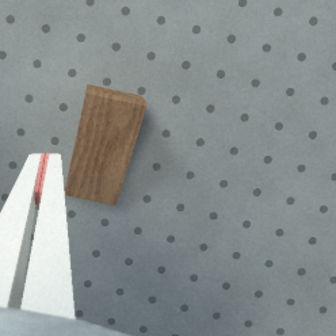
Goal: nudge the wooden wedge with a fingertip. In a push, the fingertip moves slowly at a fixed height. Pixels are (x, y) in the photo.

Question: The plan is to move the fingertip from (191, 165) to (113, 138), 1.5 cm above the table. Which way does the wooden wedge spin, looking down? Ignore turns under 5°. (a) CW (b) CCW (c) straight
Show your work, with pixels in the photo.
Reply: In the photo, it goes mostly left.
The center of mass is at (105, 134).
The push's line passes through the center of mass.
Pushing left, through the center of mass, slides it with almost no turn.
Answer: c
